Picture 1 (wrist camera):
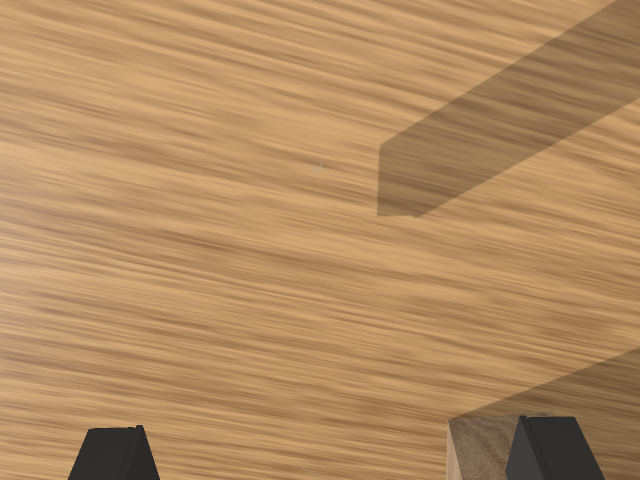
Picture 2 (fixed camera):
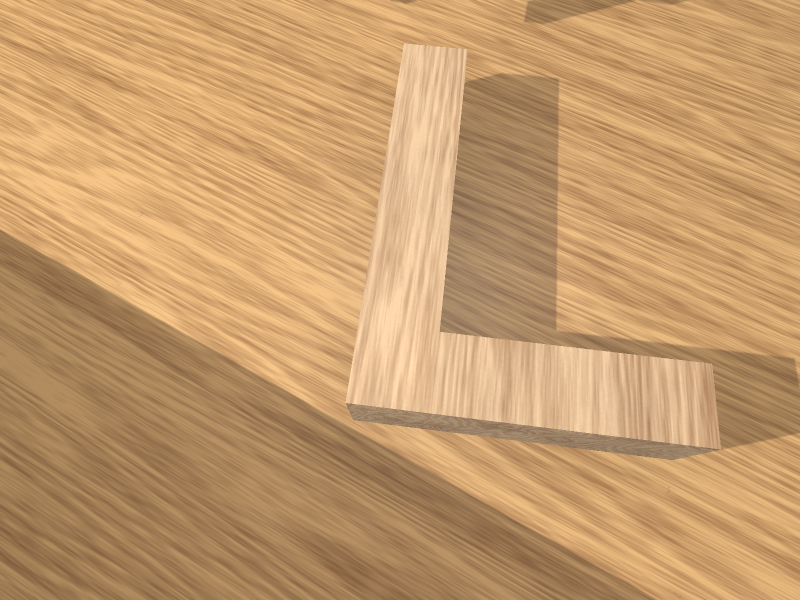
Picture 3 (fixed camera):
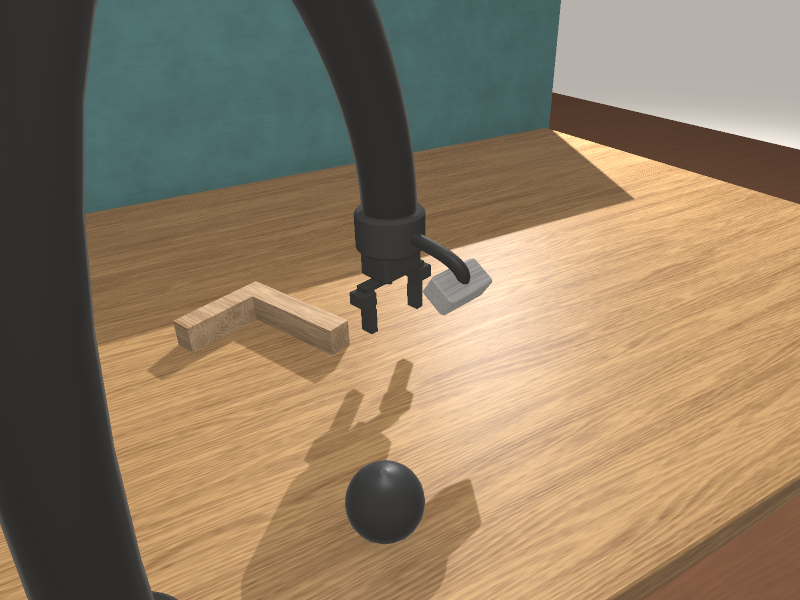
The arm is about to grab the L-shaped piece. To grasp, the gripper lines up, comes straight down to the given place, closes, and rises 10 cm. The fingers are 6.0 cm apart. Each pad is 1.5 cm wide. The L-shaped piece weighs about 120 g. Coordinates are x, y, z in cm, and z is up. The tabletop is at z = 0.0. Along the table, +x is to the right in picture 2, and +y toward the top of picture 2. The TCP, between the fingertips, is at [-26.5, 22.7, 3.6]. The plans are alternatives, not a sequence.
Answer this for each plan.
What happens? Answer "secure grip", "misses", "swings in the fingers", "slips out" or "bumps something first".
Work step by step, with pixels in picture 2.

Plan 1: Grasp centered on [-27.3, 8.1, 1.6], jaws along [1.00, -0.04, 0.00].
Open fingertips: [246, 275] and [406, 280]
Their height above the table: 1.6 cm
Way in: a finger hits the L-shaped piece at [408, 245].
Answer: bumps something first

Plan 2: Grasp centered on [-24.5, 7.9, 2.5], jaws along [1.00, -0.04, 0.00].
Open fingertips: [317, 269] and [484, 274]
Their height above the table: 2.5 cm
Way in: clear.
The fingers overlap it by 0.6 cm from their tips.
Width at the pads: 2.7 cm
Once gripped, the pads press on it about 5° from head-on.
Weight: about 120 g
Center of mass: [463, 280], 2.0 cm horizontally from the middle of where it's gripped
The pads can hold that.
Answer: secure grip

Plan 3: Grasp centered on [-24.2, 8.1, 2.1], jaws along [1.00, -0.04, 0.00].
Open fingertips: [326, 268] and [490, 273]
Their height above the table: 2.1 cm
Way in: clear.
The fingers overlap it by 1.0 cm from their tips.
Width at the pads: 2.7 cm
Once gripped, the pads press on it about 5° from head-on.
Weight: about 120 g
Center of mass: [463, 280], 2.1 cm horizontally from the middle of where it's gripped
The pads can hold that.
Answer: secure grip

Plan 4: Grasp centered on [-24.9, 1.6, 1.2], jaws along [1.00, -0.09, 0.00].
Open fingertips: [300, 449] and [478, 466]
Their height above the table: 1.2 cm
Way in: clear.
Between the pads: nothing. They close 0.5 cm to the side of it.
Answer: misses

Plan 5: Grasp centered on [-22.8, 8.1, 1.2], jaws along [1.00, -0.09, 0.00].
Open fingertips: [366, 275] and [522, 288]
Their height above the table: 1.2 cm
Way in: clear.
The fingers overlap it by 1.9 cm from their tips.
Width at the pads: 2.6 cm
Once gripped, the pads press on it head-on.
Weight: about 120 g
Center of mass: [463, 280], 2.1 cm horizontally from the middle of where it's gripped
The pads can hold that.
Answer: secure grip
